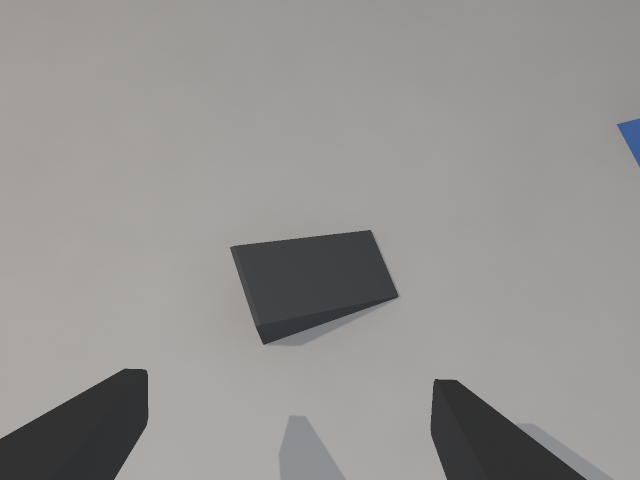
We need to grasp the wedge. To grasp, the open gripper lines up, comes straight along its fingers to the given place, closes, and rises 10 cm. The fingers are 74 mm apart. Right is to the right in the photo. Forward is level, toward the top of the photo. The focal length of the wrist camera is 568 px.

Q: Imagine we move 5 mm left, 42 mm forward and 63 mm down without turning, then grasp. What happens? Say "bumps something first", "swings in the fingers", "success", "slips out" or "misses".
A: slips out

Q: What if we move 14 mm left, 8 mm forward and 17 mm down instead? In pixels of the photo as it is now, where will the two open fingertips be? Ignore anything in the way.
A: (117, 372) and (370, 381)

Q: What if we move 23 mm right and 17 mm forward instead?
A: (241, 329) and (513, 338)

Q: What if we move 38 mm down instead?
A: (179, 407) and (408, 414)

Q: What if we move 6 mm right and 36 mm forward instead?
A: (181, 264) and (442, 273)

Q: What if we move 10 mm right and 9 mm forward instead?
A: (187, 362) and (465, 371)

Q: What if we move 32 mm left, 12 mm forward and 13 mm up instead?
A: (7, 338) and (308, 348)

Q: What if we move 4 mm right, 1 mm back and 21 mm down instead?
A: (179, 404) and (429, 413)
